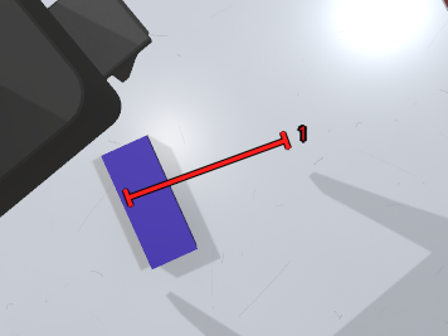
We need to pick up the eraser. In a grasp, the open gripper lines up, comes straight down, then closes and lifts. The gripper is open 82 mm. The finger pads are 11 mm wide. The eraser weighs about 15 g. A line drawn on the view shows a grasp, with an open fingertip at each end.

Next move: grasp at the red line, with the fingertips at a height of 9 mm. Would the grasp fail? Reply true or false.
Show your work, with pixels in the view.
Open fingertips: [128, 197] and [285, 140]
Way in: a finger hits the eraser at [126, 208].
Answer: true
